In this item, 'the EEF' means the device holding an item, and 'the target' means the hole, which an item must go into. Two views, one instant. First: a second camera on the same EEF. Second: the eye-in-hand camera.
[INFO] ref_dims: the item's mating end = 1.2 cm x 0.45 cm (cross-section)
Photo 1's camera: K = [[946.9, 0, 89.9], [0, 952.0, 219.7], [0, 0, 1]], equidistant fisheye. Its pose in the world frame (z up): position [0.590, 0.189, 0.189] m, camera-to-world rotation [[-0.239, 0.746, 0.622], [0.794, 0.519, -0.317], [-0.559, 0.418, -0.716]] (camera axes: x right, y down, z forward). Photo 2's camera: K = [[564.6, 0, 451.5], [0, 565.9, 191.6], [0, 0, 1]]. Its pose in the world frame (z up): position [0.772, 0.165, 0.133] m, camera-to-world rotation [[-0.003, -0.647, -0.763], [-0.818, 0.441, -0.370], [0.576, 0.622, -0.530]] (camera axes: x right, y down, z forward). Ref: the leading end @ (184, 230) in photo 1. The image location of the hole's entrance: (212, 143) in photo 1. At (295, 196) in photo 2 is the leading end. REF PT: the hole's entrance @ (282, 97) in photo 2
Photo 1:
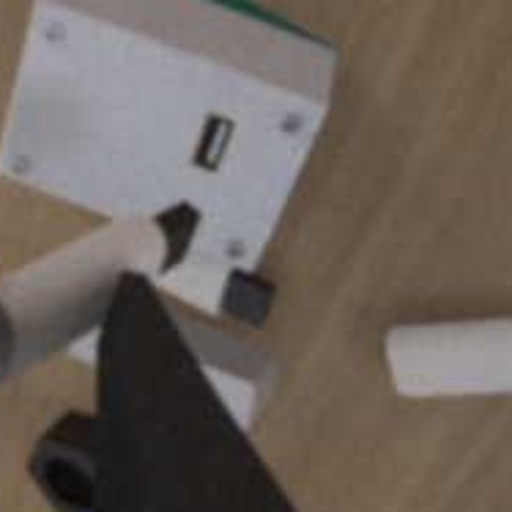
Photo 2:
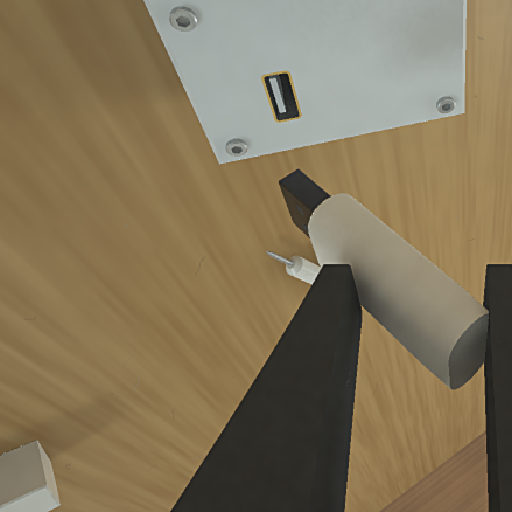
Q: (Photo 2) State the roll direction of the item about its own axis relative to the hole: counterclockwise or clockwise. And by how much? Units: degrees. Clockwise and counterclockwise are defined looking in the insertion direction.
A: 0.0°
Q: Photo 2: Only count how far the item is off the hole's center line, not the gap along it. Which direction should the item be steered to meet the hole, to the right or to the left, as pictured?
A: It should be steered to the right.
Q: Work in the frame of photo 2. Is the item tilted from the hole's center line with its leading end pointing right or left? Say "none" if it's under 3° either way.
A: left
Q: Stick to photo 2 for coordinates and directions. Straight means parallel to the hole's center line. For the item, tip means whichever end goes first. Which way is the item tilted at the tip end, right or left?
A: Left
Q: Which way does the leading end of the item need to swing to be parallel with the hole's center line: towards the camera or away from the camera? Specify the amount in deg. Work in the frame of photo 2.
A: 5.5° towards
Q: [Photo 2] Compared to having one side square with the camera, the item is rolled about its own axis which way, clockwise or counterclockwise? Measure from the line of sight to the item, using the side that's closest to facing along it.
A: clockwise
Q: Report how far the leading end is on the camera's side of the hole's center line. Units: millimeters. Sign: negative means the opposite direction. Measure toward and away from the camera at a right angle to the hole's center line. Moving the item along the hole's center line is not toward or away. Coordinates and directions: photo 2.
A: 0
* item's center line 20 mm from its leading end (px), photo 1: (107, 274)
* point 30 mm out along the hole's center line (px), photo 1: (182, 227)
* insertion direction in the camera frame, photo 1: [0.28, -0.56, 0.78]
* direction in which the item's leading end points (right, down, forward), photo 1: [0.70, -0.35, 0.62]
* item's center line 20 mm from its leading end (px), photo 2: (363, 256)
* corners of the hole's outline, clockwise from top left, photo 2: (263, 76), (287, 72), (300, 116), (277, 121)
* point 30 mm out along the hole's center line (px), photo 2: (299, 197)
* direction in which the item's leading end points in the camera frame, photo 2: [-0.71, -0.51, 0.48]
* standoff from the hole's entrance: 30 mm
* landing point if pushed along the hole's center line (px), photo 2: (279, 96)
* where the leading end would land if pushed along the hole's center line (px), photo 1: (214, 146)
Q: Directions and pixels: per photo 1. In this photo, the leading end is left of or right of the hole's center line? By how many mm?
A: 1 mm right
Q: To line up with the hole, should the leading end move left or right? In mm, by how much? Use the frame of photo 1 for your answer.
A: 1 mm left
